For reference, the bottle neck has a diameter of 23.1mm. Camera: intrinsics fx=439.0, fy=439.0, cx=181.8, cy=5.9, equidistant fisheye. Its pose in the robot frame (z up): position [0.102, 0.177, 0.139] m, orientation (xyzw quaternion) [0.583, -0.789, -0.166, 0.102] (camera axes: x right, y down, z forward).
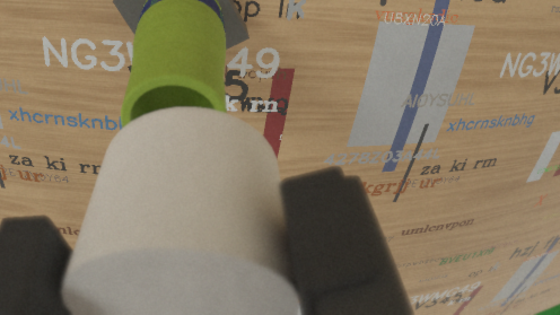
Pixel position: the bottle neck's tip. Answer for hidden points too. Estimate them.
(173, 121)

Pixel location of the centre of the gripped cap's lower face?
(190, 177)

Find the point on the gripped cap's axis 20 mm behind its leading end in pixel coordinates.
(182, 277)

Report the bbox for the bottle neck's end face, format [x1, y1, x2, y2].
[122, 78, 225, 159]

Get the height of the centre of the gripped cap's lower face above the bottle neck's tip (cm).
2.29 cm

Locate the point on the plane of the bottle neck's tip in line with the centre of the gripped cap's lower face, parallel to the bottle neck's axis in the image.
(192, 99)

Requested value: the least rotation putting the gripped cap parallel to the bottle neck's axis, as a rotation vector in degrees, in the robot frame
[1, -2, 0]

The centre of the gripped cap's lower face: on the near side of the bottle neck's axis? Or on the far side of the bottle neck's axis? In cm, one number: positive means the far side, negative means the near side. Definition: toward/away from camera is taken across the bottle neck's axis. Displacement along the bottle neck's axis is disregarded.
-0.61

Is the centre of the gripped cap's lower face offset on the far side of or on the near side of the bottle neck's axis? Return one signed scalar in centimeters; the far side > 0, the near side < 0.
-0.61

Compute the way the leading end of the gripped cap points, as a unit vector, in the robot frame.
[-0.03, -0.03, -1.00]

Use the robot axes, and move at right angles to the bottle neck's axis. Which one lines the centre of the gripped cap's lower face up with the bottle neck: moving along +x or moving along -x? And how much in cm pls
-x, 0.45 cm

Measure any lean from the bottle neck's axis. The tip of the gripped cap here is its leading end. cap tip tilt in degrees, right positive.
2

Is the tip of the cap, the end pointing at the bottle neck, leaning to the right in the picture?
Yes
